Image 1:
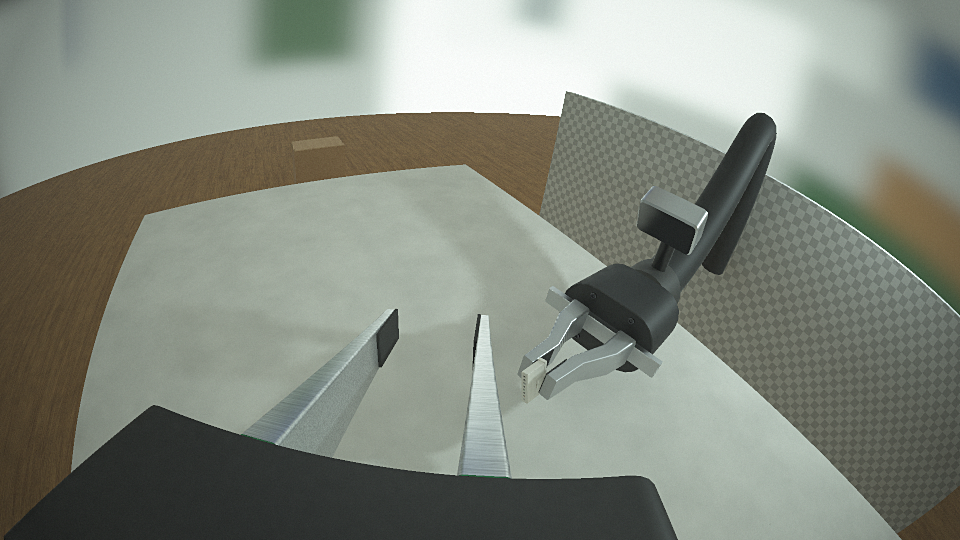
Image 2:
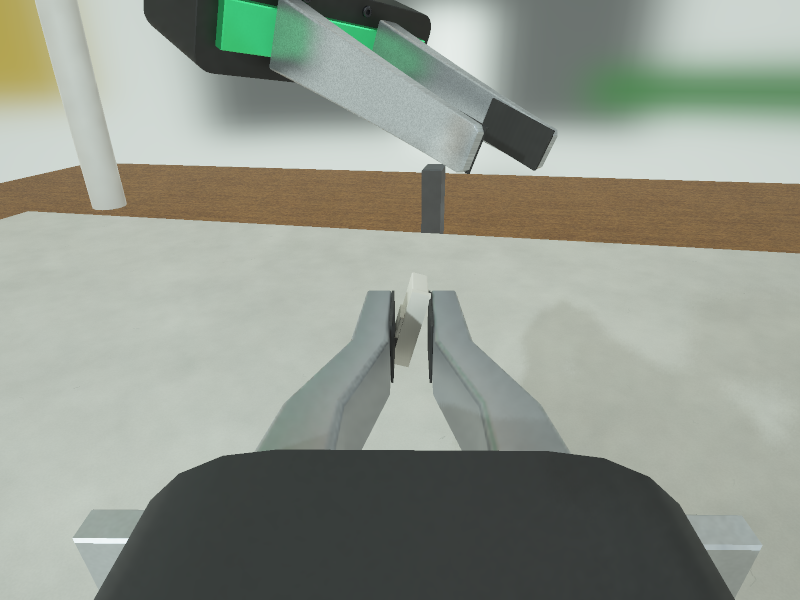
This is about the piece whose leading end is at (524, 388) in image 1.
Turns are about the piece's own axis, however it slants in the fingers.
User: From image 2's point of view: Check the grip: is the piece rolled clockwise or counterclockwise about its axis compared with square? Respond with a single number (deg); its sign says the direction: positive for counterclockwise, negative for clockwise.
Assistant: -15.2
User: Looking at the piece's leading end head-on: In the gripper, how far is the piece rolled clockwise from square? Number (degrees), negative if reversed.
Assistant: -15.2
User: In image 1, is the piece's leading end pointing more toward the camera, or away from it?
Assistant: toward
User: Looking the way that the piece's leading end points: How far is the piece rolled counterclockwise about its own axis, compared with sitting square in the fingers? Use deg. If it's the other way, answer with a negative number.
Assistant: -15.2
